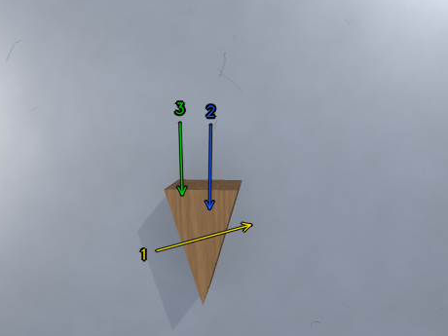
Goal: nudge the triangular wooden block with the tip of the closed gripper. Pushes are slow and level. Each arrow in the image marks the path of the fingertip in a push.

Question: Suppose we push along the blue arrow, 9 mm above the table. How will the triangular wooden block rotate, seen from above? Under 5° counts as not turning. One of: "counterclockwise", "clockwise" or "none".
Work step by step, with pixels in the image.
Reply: The push goes from [210, 124] to [209, 208].
In the image, it goes mostly down.
The center of mass is at [206, 221]. Projected to the push's height, it's at [209, 217].
The push's line passes through the center of mass.
Pushing down, through the center of mass, slides it with almost no turn.
Answer: none
